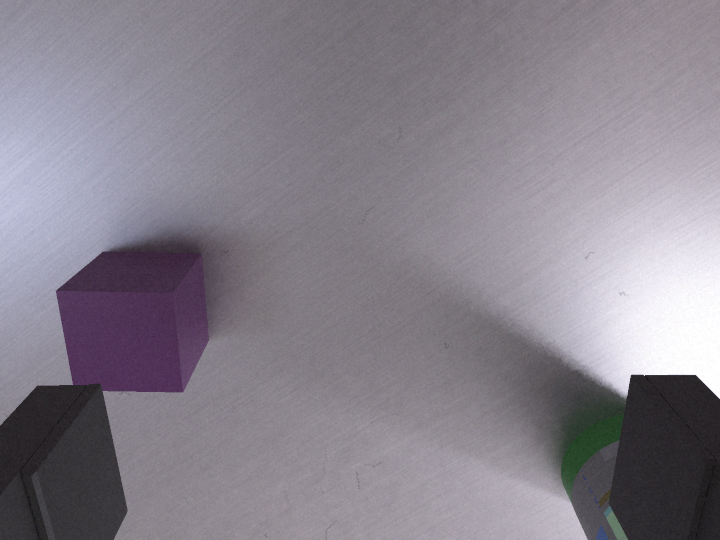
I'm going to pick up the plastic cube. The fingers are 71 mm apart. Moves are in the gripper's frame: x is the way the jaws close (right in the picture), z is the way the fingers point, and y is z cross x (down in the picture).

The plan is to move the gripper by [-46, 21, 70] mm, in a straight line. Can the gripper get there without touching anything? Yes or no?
Yes

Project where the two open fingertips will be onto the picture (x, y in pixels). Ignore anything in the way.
[58, 346] and [324, 341]

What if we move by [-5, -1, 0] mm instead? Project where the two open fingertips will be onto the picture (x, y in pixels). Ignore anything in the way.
[81, 446] and [583, 438]
